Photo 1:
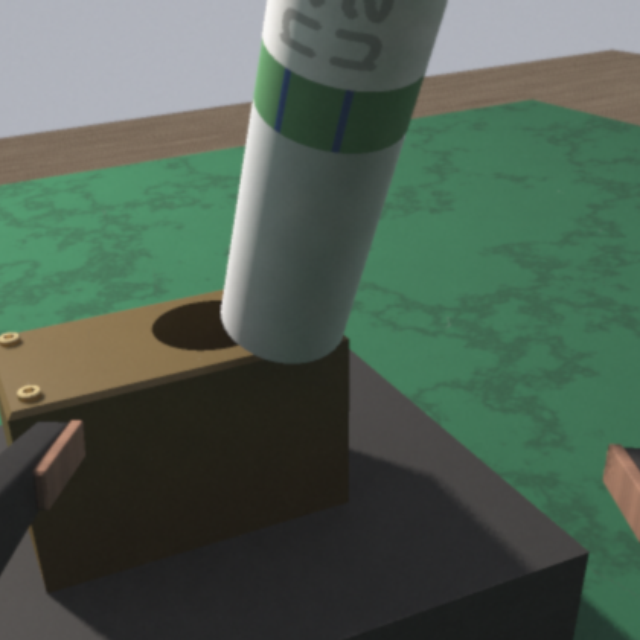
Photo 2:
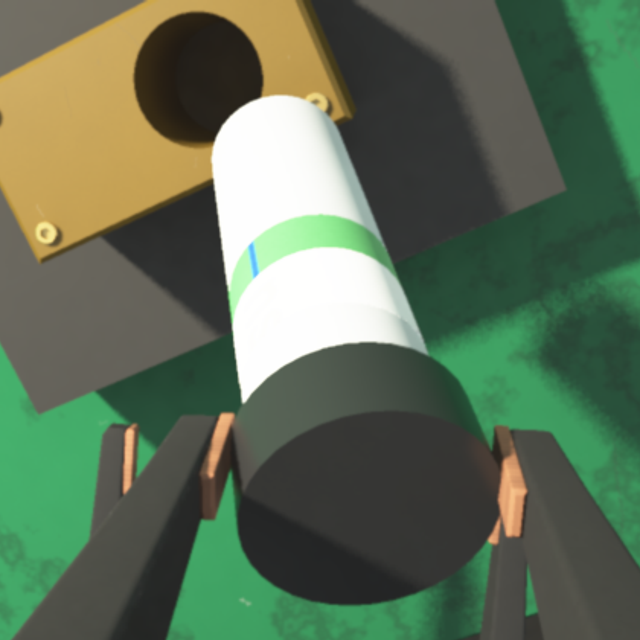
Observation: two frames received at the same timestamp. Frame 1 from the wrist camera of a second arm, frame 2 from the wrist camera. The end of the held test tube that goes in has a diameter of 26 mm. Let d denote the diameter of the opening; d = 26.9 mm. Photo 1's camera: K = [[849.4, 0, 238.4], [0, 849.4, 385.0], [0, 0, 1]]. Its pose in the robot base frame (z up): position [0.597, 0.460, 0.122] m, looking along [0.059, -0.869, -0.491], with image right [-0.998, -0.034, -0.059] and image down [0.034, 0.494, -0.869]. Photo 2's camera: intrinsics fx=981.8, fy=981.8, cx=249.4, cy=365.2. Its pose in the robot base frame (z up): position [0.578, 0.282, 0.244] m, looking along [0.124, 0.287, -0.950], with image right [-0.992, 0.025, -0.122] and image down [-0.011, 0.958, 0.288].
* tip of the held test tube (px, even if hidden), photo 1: (282, 320)
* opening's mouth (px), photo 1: (209, 324)
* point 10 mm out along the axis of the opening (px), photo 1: (206, 283)
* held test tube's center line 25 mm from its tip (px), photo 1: (304, 226)
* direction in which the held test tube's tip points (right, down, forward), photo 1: [-0.12, 0.65, 0.75]
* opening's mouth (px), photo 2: (197, 81)
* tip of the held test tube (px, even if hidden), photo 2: (277, 157)
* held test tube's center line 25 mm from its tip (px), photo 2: (292, 215)
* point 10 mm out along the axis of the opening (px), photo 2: (189, 81)
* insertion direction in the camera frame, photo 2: [0.12, -0.29, 0.95]
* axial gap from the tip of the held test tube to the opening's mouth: 7.2 mm
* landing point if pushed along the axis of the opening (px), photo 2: (281, 154)
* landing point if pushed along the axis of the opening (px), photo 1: (283, 351)
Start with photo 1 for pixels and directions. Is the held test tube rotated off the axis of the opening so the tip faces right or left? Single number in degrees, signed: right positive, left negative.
-10
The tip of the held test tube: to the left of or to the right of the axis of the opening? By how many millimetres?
15.9 mm right
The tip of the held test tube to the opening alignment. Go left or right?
left
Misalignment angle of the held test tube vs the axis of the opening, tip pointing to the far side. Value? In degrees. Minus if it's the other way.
20
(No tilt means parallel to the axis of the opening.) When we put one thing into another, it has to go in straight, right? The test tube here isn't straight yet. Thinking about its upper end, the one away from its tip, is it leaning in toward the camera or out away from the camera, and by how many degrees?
In toward the camera, 20 degrees.
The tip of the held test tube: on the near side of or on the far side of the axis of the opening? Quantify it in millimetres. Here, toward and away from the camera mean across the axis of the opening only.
15.8 mm to the near side
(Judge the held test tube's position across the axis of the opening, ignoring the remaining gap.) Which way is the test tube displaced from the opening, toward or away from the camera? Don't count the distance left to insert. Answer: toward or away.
toward
